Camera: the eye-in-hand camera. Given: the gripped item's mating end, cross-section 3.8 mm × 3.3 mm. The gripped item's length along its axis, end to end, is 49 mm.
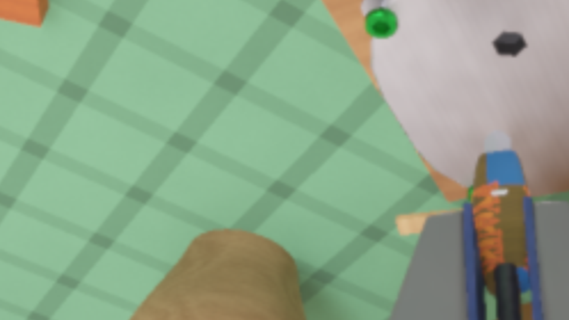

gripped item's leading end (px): [497, 135]
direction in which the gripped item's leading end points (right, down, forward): [-0.04, -0.80, 0.60]
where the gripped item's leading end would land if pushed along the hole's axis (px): [492, 72]
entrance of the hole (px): [509, 44]
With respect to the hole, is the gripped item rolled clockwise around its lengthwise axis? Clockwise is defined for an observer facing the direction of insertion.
yes
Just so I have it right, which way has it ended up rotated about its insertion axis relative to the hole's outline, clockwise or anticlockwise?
Clockwise
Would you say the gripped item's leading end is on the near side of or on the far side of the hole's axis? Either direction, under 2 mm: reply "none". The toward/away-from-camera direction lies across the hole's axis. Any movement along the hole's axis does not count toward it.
far side
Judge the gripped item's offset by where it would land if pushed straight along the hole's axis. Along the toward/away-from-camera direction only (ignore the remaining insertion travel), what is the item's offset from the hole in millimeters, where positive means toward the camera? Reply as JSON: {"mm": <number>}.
{"mm": -5}
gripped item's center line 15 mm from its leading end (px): [503, 228]
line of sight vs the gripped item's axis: 46°
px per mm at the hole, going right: 7.9
